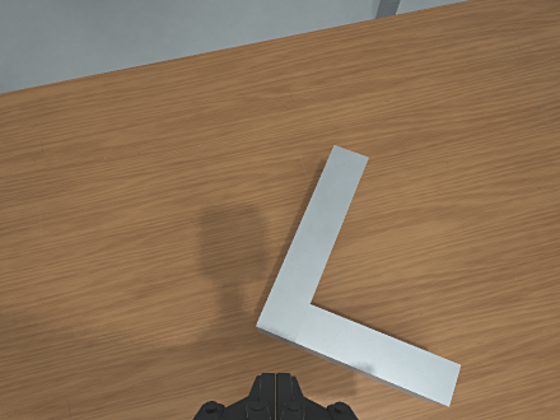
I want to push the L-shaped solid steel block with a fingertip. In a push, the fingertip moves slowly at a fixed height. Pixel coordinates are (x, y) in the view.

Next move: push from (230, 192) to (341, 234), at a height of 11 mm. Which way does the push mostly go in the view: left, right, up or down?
right

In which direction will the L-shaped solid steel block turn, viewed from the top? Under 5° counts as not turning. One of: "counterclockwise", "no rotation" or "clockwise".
clockwise
